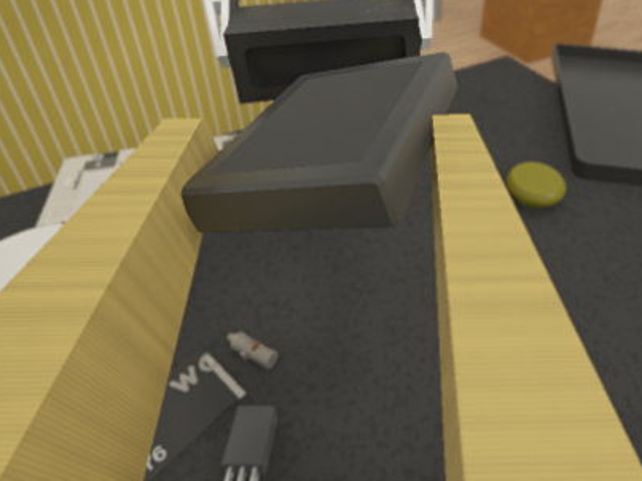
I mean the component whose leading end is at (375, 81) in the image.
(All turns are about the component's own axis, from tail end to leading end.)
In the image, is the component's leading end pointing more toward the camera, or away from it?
away
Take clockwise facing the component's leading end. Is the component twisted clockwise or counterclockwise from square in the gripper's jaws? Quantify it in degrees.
16° clockwise
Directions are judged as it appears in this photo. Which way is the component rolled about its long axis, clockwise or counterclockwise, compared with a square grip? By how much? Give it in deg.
16° counterclockwise
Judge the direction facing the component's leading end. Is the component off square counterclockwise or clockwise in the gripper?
clockwise
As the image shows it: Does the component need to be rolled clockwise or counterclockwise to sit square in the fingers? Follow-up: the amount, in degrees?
16° clockwise
